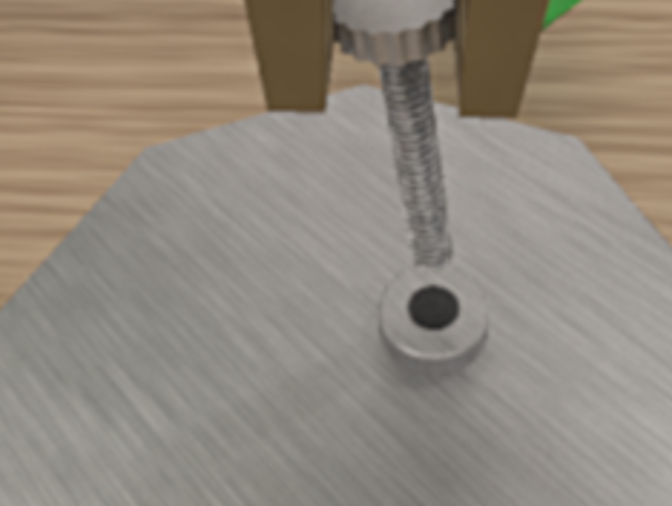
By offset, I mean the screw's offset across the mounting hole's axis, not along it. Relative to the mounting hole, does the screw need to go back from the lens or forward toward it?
Forward toward the lens, 1.2 mm.

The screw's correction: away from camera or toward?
Toward the camera.

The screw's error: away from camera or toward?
Away from the camera.

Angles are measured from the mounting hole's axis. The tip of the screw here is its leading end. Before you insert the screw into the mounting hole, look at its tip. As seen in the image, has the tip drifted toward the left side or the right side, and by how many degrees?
The right side, 6 degrees

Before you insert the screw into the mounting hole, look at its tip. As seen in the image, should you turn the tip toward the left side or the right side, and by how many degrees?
The left side, 6 degrees
